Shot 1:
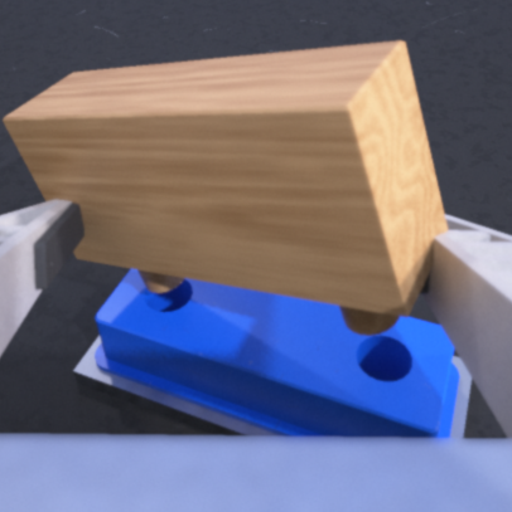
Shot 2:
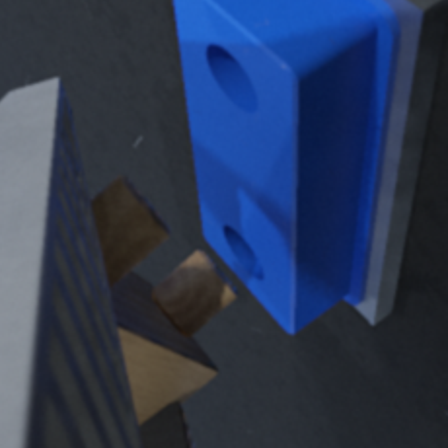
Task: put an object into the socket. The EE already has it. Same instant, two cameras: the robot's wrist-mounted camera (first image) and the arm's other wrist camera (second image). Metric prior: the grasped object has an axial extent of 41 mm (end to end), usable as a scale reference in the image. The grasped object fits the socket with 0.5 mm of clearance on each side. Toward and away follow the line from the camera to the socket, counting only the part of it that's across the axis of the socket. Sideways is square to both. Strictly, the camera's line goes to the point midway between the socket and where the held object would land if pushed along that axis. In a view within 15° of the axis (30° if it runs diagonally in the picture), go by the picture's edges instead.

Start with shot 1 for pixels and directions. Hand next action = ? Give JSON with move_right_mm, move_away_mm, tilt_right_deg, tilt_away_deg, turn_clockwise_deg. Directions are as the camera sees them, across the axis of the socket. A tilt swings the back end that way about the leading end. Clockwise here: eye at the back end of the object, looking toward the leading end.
{"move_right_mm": 1.8, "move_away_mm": 3.4, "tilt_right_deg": 15, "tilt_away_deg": -8, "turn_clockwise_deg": -8}

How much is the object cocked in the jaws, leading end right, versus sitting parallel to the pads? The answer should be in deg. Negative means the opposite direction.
19

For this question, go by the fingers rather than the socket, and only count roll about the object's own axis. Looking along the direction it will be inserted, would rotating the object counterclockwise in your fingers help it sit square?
Yes
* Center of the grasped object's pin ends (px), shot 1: (258, 296)
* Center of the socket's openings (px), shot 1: (269, 323)
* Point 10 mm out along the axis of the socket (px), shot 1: (267, 286)
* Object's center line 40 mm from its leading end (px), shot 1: (176, 93)
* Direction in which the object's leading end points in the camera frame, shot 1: [0.32, 0.86, 0.41]
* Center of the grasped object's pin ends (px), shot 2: (189, 241)
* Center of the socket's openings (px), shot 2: (237, 176)
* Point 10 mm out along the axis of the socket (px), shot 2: (179, 215)
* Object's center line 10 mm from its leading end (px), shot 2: (132, 291)
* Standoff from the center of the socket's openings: 11.2 mm
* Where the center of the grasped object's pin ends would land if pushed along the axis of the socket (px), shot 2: (256, 196)
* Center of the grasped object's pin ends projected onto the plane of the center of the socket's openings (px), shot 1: (260, 338)

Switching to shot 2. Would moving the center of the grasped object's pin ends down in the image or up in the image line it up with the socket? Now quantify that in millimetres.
Up, 3.5 mm

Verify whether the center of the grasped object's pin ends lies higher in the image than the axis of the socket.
No
